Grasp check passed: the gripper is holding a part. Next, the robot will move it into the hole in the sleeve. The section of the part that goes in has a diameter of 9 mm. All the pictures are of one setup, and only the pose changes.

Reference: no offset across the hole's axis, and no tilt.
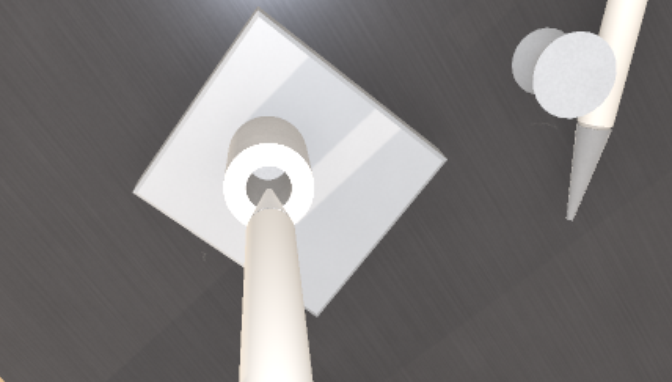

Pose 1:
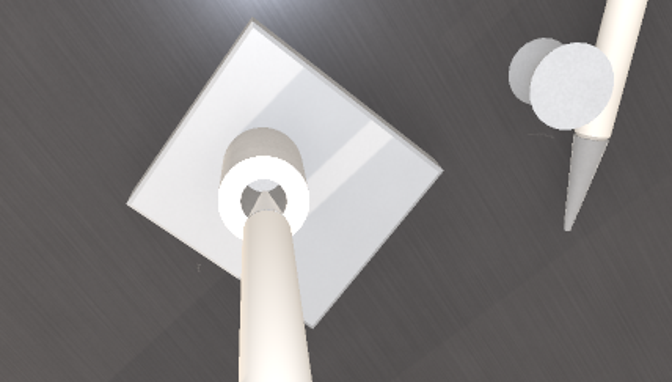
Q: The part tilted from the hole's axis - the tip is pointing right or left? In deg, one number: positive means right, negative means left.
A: 0

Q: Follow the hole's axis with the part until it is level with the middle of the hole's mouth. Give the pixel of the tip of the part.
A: (264, 194)

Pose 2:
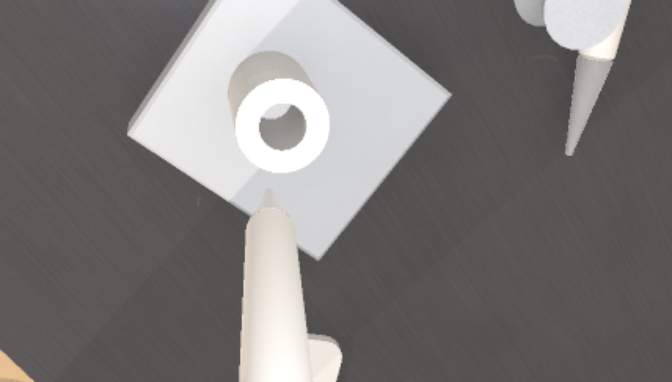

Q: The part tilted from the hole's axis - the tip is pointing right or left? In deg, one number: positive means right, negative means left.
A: 4

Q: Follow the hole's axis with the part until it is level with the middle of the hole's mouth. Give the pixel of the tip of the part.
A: (268, 190)

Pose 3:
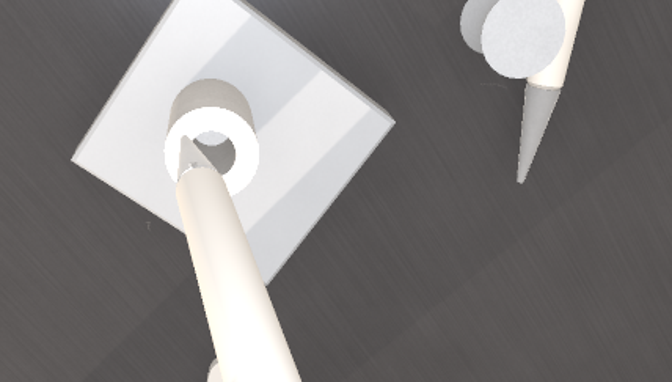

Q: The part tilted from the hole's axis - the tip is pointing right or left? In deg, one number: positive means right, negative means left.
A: -8

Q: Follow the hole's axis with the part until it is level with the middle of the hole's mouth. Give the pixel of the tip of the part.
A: (185, 136)

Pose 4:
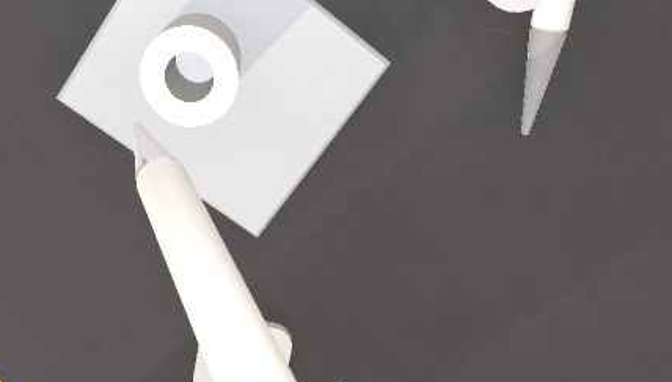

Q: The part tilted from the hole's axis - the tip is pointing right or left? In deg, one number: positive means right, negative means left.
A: -16

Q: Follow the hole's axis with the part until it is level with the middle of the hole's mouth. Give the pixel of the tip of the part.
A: (141, 120)
